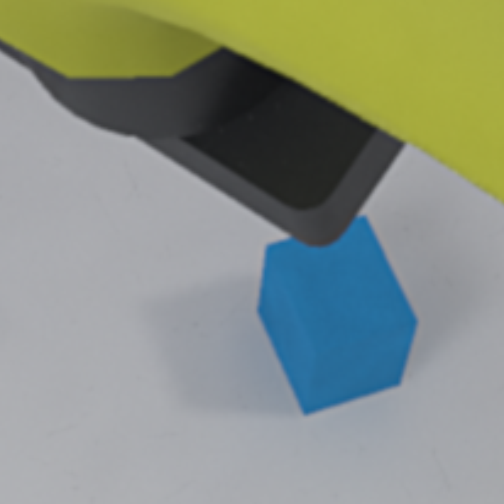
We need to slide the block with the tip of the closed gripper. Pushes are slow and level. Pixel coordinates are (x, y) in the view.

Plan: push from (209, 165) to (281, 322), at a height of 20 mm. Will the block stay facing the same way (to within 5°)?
No.
